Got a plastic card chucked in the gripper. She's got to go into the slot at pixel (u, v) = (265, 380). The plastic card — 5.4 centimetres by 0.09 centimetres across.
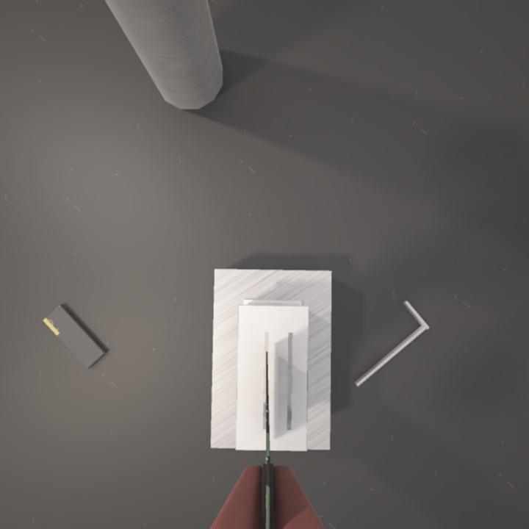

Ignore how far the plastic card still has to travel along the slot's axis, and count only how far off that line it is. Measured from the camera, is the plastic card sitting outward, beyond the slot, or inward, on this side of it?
Outward
